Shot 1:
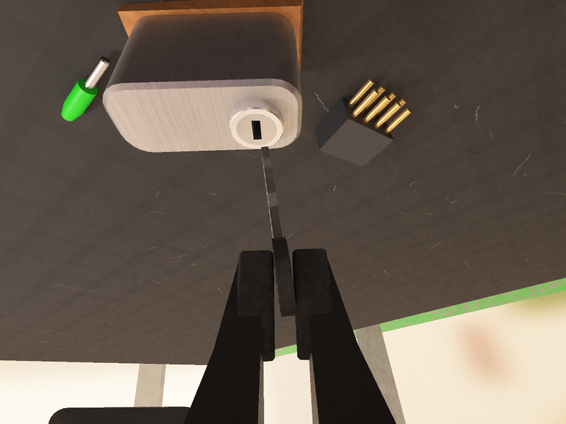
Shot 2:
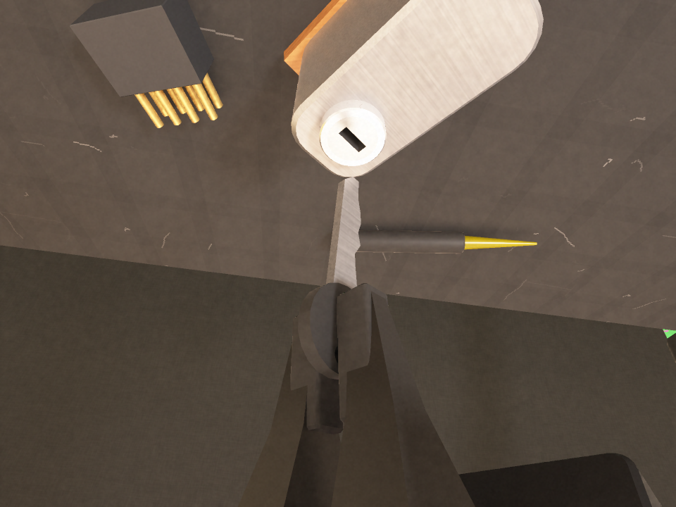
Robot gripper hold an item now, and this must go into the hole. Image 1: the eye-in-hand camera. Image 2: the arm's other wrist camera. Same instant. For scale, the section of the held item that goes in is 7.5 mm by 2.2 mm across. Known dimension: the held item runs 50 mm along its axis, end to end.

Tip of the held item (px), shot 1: (264, 149)
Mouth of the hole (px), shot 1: (256, 130)
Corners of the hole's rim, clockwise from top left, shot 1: (251, 120), (260, 120), (261, 139), (253, 139)
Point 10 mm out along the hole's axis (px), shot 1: (256, 152)
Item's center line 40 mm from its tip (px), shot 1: (282, 273)
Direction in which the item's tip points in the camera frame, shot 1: [-0.13, -0.83, 0.53]
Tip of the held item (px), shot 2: (352, 181)
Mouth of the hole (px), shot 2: (352, 139)
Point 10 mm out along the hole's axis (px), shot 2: (353, 163)
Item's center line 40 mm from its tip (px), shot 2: (339, 326)
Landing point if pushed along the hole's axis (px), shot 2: (352, 153)
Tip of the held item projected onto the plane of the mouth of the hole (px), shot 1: (264, 122)
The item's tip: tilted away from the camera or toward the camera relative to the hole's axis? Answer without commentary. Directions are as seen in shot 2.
Toward
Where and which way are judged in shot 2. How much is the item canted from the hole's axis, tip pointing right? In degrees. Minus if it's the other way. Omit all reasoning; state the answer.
+5
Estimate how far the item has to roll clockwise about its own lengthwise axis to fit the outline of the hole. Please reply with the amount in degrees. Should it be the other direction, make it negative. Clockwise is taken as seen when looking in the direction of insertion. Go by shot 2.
0
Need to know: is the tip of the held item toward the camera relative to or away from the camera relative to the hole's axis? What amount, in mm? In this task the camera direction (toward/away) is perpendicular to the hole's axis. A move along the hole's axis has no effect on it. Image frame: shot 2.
Away, 4.3 mm
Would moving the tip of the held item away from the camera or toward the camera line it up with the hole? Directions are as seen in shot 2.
Toward
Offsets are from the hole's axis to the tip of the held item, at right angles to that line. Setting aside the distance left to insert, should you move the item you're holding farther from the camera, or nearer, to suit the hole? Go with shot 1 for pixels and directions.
Farther
